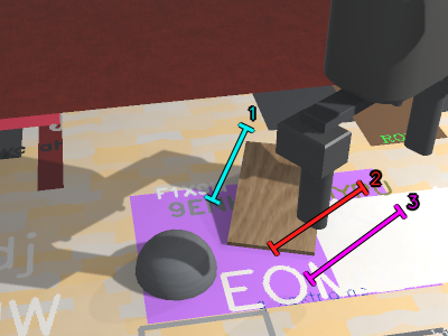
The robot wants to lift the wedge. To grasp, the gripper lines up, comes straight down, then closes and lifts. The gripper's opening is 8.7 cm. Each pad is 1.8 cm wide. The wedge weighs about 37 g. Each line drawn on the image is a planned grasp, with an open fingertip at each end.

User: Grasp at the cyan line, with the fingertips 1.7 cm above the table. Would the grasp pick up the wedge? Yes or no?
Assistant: No
